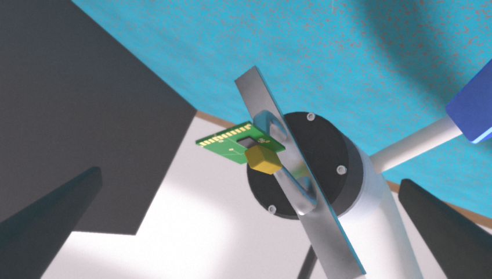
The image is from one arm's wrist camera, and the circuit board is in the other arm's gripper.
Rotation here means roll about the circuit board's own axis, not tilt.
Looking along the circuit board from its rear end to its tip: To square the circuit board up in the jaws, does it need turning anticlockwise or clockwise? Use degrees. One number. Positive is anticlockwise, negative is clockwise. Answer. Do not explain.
-13
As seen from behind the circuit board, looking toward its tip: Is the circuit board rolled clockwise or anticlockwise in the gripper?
Anticlockwise
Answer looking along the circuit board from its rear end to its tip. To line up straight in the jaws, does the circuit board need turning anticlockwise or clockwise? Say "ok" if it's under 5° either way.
Clockwise
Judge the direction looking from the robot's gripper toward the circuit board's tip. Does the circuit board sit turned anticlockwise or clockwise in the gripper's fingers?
Anticlockwise
